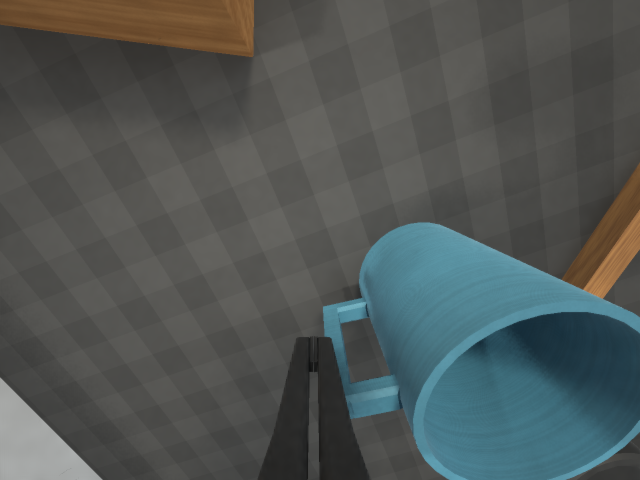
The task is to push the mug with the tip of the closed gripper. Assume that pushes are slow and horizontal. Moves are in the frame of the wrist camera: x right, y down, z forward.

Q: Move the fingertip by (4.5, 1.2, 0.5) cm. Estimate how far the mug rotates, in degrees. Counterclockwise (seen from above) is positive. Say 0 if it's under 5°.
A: 14
